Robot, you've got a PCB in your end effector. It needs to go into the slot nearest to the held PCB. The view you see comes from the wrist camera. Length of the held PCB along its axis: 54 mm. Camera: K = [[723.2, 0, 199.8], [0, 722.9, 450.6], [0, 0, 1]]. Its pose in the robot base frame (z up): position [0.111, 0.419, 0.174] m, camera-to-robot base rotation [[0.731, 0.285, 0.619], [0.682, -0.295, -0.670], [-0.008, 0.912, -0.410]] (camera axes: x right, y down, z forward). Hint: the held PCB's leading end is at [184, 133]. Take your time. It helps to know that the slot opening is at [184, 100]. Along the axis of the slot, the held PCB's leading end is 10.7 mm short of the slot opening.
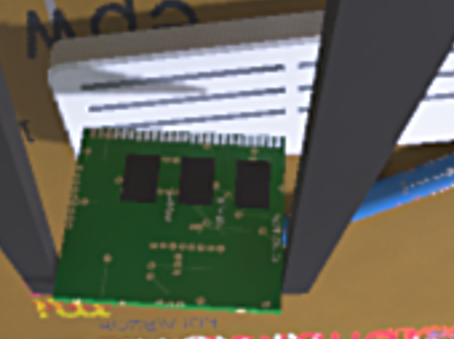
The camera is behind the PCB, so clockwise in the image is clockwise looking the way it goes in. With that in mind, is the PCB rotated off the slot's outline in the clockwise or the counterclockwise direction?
It's rotated off in the clockwise direction.
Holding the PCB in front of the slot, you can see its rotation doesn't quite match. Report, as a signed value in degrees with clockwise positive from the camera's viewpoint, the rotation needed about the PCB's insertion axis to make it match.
-7 degrees
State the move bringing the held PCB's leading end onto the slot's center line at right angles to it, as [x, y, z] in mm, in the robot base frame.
[-0.9, 0.8, 0.0]
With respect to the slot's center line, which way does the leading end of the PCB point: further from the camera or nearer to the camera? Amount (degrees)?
1° nearer
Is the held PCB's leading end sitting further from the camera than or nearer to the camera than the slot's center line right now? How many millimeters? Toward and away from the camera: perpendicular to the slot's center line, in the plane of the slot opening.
1.2 mm further
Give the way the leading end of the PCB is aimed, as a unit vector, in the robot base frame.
[0.04, 0.05, -1.00]
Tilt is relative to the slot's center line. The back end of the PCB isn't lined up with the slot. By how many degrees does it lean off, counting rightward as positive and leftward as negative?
-3°
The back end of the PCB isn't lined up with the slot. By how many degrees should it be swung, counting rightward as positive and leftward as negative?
+3°
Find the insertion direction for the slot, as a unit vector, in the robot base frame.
[0.00, 0.00, -1.00]
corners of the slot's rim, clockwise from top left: [87, 106], [284, 86], [284, 93], [88, 112]
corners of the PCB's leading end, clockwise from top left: [85, 125], [283, 135], [282, 140], [86, 130]
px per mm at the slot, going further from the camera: 3.2
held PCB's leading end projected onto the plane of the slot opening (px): [185, 103]
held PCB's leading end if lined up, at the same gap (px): [183, 129]
